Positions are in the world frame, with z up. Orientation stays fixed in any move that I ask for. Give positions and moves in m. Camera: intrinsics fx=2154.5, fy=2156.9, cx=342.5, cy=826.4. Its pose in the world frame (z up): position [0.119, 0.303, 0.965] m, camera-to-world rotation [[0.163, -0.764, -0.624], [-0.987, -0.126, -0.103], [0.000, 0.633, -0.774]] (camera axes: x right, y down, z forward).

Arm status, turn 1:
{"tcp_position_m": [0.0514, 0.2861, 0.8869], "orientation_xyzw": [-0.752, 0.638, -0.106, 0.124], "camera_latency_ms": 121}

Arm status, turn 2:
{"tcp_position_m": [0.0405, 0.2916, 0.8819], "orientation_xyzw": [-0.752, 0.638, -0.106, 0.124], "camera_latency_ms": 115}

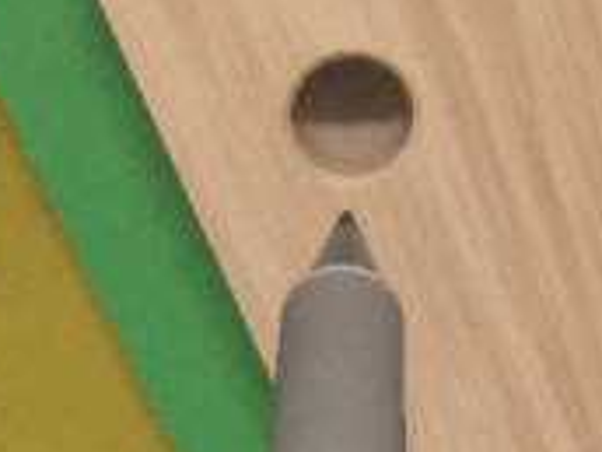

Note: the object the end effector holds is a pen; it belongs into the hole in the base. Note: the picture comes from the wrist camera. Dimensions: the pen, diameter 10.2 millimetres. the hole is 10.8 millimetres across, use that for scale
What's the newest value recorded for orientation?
[-0.752, 0.638, -0.106, 0.124]

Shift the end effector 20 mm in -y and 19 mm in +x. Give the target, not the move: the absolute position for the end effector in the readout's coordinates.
[0.0595, 0.2716, 0.8819]

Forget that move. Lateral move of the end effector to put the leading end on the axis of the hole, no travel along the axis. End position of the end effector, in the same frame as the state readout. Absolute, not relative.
[0.0486, 0.2924, 0.8819]

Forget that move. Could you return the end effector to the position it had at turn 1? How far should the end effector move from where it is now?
[0.0109, -0.0055, 0.0050]
